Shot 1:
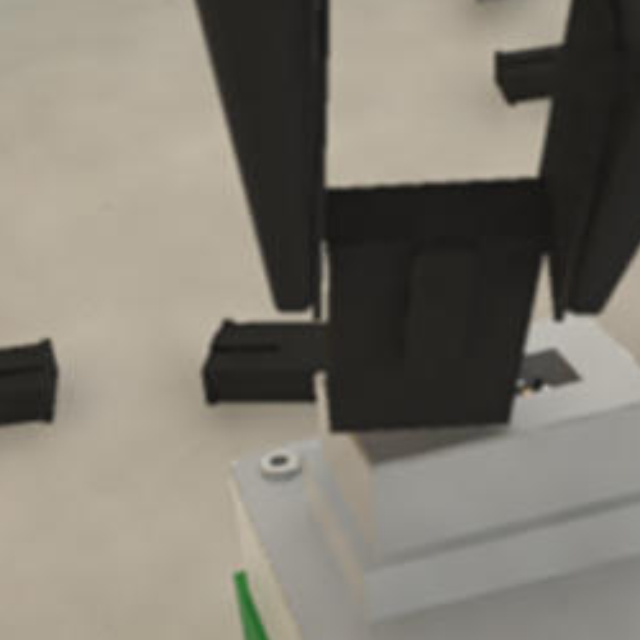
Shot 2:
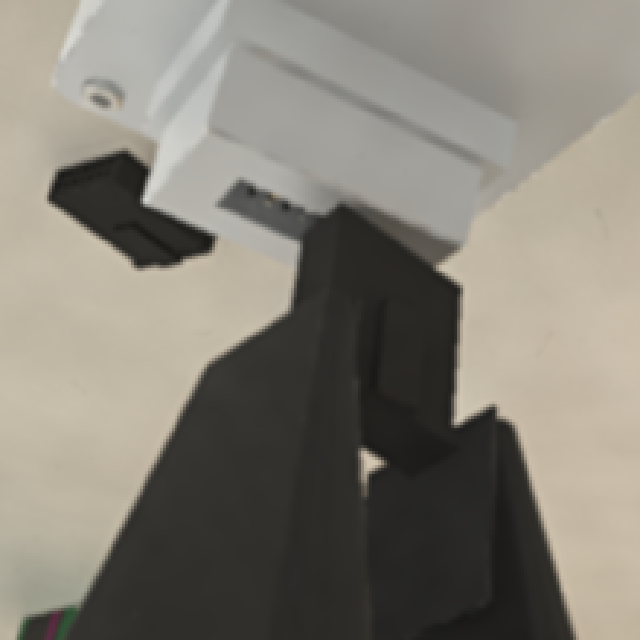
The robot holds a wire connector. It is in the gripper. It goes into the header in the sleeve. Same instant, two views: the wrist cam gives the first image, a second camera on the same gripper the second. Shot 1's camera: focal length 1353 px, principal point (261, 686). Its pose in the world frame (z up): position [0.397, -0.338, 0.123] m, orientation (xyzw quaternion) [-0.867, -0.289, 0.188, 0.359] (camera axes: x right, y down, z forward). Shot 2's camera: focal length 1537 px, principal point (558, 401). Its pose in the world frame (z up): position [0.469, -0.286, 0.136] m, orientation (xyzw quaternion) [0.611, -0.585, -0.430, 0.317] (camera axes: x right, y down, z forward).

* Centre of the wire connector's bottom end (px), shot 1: (415, 405)
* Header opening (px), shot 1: (485, 383)
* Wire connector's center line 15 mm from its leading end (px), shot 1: (429, 285)
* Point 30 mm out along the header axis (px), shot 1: (482, 68)
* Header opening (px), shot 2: (302, 226)
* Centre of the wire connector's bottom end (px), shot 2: (383, 258)
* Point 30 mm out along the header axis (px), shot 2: (234, 482)
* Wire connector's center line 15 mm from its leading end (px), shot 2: (372, 361)
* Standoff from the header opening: 1.7 mm
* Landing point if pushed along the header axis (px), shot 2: (387, 244)
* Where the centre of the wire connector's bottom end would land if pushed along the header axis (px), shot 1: (416, 421)
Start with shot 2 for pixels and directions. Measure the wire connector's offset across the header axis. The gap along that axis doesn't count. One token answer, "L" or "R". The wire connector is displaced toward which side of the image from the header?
R
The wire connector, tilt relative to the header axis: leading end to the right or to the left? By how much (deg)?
Left, 4 degrees
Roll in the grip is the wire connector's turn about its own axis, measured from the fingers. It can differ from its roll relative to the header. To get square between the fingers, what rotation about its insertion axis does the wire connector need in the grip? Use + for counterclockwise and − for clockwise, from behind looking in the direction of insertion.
-5°
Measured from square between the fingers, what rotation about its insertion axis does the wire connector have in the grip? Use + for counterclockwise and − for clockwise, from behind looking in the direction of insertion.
5°
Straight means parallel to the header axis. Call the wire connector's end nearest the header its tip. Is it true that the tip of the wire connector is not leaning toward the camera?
Yes
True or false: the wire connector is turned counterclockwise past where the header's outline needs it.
False
